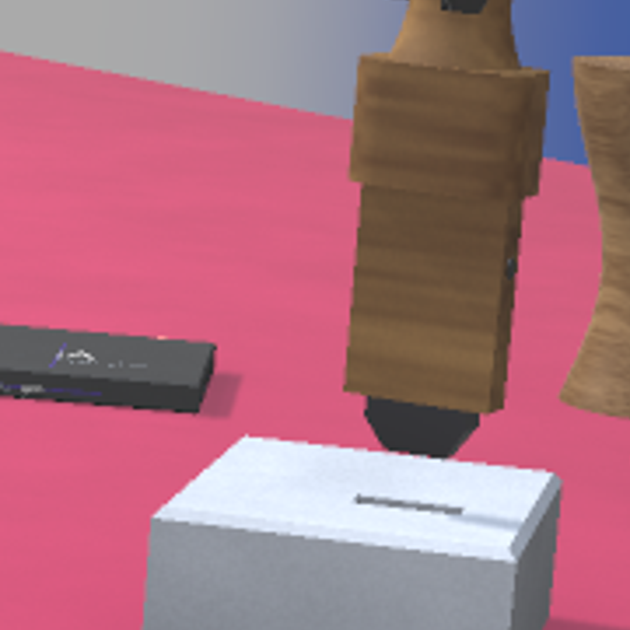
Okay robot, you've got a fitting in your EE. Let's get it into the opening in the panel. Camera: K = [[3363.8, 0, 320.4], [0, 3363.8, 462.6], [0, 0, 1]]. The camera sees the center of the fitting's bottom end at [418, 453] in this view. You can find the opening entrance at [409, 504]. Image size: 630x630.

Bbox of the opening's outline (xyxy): [352, 494, 465, 514]
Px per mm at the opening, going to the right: 7.2
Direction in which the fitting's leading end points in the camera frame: [-0.08, 0.98, 0.20]
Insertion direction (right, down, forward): [-0.08, 0.98, 0.20]
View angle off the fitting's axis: 78.8°
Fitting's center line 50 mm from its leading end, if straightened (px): [451, 88]
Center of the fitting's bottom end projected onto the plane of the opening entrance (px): [413, 510]

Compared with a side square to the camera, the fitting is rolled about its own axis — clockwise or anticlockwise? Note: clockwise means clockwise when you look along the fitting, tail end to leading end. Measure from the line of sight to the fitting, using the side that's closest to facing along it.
Clockwise

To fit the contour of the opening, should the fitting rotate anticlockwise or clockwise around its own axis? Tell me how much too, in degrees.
Anticlockwise, 12.5°

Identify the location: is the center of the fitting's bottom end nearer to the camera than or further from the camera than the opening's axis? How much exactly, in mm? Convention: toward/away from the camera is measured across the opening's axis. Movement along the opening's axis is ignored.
Can't tell exactly from this view: somewhere between 7 mm nearer and 3 mm further. A closer look or another angle would help.

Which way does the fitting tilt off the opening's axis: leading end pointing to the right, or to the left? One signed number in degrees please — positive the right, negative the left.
-0.1

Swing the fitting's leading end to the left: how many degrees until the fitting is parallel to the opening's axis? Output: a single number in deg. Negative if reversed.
-0.1
